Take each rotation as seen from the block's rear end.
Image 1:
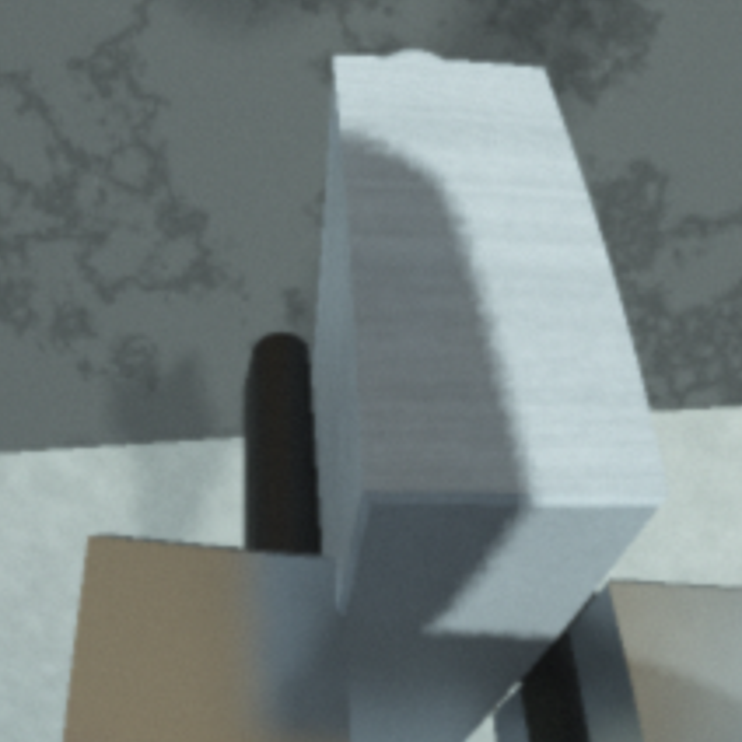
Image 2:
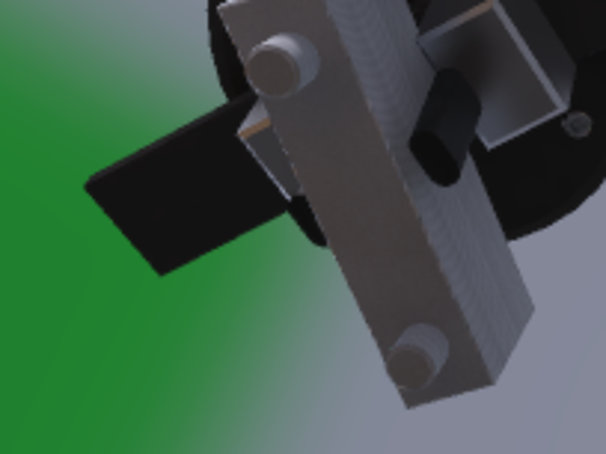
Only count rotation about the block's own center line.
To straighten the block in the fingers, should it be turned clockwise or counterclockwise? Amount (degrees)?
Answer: 10 degrees clockwise
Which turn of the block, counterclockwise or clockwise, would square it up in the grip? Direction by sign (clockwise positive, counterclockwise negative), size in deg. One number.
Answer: 10
